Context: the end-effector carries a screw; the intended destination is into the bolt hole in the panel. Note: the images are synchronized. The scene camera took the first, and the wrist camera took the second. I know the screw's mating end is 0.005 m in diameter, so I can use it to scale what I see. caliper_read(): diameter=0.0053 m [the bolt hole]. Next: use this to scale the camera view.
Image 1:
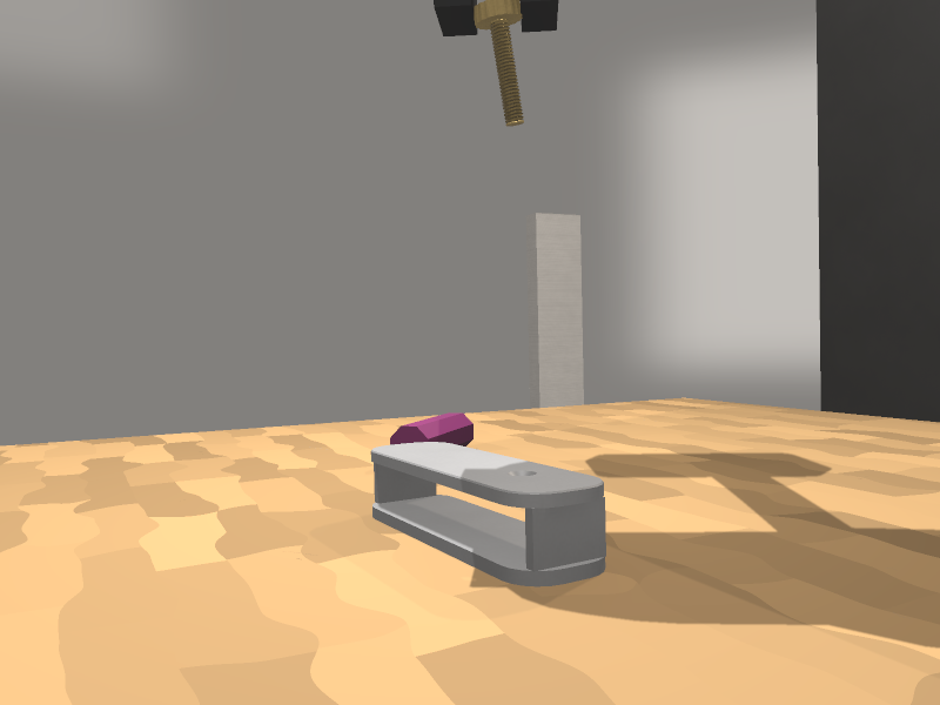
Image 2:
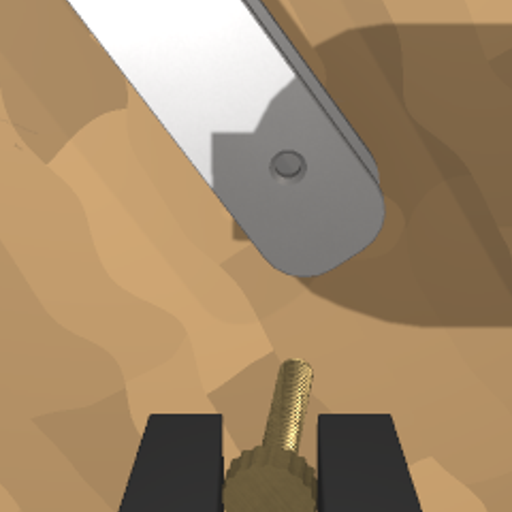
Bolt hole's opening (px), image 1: (522, 473)
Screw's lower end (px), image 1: (515, 124)
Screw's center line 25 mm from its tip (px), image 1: (499, 23)
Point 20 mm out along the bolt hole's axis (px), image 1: (520, 395)
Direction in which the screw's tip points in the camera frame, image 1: [0.17, 0.98, 0.12]
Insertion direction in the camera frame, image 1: [0.02, 1.00, 0.02]
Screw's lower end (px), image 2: (296, 371)
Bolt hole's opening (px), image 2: (288, 167)
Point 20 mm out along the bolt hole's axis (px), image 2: (289, 203)
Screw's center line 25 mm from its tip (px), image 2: (272, 482)
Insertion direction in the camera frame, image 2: [0.01, -0.34, 0.94]
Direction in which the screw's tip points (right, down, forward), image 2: [0.14, -0.43, 0.89]
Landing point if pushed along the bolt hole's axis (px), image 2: (288, 162)
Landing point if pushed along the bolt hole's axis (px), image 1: (522, 472)

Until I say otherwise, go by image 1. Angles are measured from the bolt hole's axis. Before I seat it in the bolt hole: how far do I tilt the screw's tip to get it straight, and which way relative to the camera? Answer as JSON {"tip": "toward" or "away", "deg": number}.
{"tip": "toward", "deg": 5.9}

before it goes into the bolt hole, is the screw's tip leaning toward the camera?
no

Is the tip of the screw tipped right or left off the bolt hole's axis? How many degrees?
Right, 8.0°

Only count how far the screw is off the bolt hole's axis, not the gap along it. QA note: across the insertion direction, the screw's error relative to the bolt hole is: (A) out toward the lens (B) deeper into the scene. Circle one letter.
B
